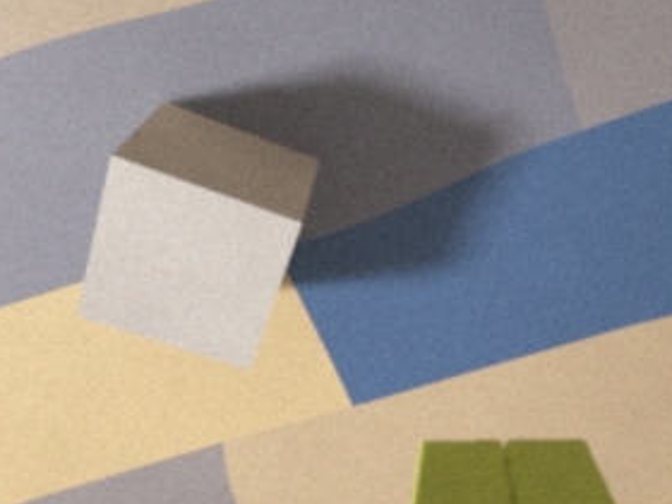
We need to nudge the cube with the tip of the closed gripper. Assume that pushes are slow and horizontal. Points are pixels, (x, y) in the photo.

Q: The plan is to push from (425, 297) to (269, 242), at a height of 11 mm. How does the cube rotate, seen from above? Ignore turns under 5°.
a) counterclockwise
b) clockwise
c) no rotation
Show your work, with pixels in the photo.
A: In the photo, it goes mostly left.
The center of mass is at (205, 233). Projected to the push's height, it's at (211, 222).
The push's line passes through the center of mass.
Pushing left, through the center of mass, slides it with almost no turn.
Answer: c
